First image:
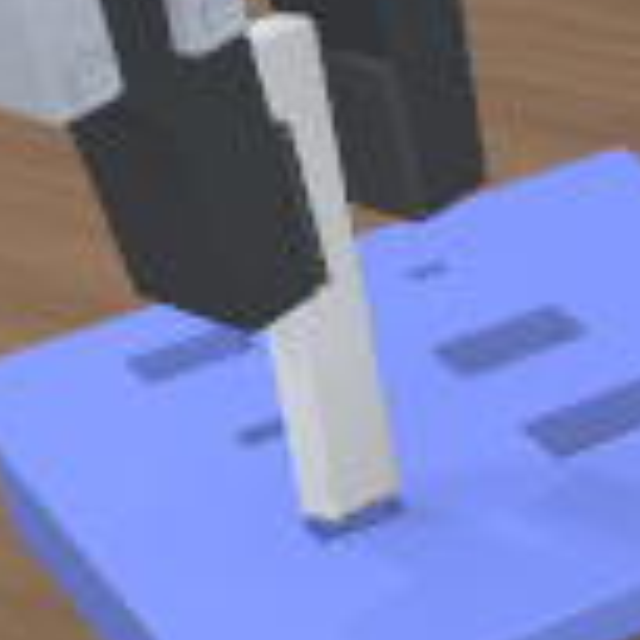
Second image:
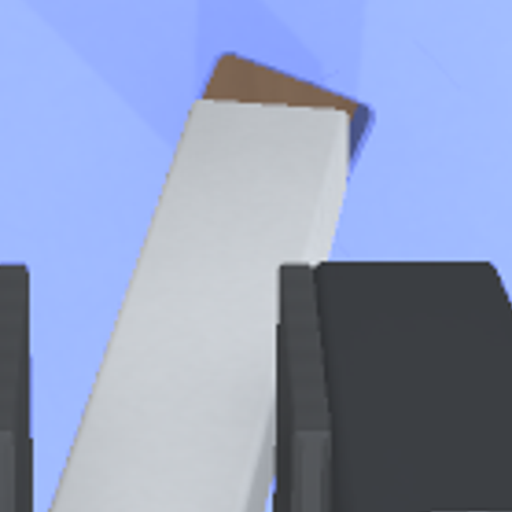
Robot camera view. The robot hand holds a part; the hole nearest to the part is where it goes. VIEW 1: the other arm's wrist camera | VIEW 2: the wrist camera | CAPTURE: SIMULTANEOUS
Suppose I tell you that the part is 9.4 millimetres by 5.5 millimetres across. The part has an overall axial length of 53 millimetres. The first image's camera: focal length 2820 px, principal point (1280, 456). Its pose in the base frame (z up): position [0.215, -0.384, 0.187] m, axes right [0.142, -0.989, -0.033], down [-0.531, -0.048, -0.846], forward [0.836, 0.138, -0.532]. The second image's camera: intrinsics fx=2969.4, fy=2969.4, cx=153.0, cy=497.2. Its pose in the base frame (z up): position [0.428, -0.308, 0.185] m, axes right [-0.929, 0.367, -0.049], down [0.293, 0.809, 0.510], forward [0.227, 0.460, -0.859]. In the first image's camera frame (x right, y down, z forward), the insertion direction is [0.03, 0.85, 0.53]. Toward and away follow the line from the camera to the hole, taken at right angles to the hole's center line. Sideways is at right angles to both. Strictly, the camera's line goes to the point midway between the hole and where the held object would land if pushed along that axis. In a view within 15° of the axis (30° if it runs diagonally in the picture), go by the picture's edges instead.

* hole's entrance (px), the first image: (354, 515)
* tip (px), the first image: (351, 504)
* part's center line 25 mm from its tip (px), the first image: (310, 287)
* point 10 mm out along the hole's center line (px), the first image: (335, 436)
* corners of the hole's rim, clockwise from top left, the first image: (301, 521), (385, 488), (407, 509), (323, 543)
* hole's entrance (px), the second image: (279, 124)
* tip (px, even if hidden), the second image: (270, 140)
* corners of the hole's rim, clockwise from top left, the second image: (221, 53), (374, 110), (336, 194), (185, 138)
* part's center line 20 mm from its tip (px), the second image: (217, 318)
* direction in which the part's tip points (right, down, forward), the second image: [0.18, -0.58, 0.80]
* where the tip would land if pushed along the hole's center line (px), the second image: (270, 134)
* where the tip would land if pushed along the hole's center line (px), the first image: (353, 511)

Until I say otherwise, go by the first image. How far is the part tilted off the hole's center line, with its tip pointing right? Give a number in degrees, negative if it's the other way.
-3

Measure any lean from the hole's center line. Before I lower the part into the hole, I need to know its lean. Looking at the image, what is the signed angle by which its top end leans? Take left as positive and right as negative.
-3°

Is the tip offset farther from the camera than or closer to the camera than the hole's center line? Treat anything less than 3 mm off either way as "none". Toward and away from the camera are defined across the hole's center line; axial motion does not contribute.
none

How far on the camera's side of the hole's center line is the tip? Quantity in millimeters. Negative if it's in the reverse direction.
-1

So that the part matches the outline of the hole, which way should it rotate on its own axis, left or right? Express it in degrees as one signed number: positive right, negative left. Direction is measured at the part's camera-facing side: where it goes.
-21

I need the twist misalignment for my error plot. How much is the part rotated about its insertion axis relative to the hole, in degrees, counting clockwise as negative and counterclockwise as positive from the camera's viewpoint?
21°

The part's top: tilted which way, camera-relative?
Away from the camera.

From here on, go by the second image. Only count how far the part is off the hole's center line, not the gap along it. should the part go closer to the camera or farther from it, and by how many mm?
closer to the camera, 1 mm

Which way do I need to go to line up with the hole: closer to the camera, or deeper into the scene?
Closer to the camera.
